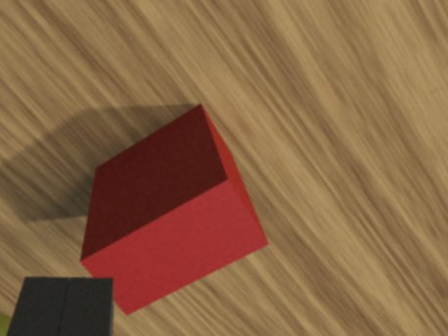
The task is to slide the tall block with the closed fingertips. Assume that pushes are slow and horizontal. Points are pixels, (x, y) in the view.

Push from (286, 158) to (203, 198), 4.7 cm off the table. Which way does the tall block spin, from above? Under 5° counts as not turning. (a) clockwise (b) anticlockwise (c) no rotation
c
